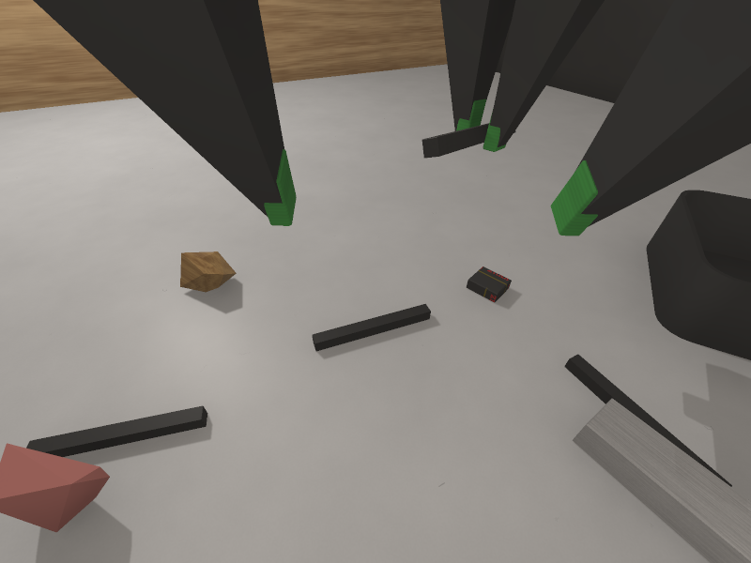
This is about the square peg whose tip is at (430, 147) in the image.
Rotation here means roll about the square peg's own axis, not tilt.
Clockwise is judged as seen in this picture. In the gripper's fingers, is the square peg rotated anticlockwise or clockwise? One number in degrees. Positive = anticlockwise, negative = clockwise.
+20
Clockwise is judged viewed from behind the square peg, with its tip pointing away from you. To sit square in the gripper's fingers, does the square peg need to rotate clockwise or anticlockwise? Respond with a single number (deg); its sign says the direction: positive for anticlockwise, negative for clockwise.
+20
